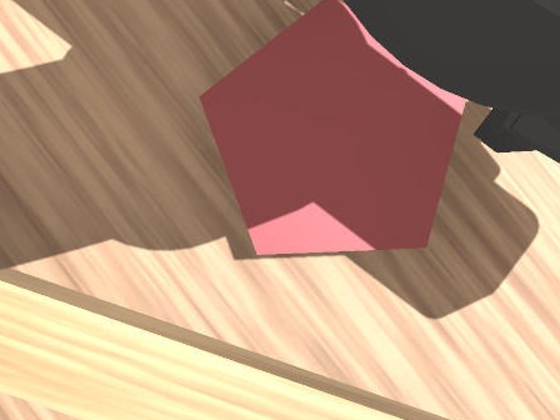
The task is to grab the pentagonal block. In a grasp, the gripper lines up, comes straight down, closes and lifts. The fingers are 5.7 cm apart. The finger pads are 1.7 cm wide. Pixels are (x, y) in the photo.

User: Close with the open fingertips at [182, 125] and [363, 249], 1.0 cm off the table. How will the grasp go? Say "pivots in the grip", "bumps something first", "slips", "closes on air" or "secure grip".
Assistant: bumps something first
